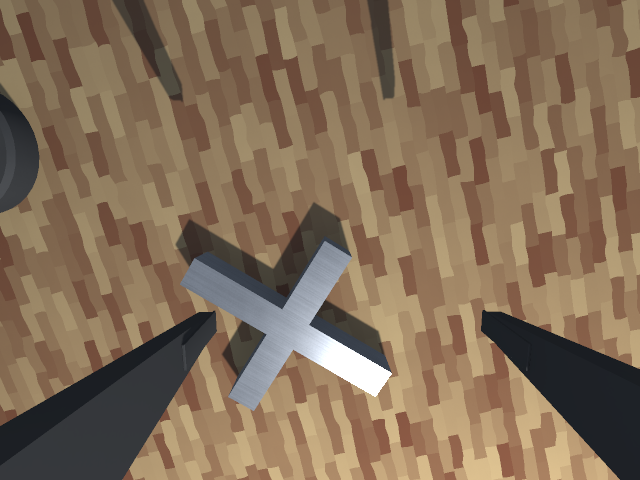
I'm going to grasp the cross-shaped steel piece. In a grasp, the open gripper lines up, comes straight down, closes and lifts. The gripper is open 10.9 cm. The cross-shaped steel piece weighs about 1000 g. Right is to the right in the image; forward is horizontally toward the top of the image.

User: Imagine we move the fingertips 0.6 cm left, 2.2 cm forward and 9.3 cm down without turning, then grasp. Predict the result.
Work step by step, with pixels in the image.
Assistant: Open fingertips: (252, 237) and (408, 237)
Their height above the table: 0.8 cm
Way in: clear.
The fingers overlap it by 1.5 cm from their tips.
They meet a corner or a slope.
That's too steep for friction to hold.
Answer: It slips out as the fingers close.
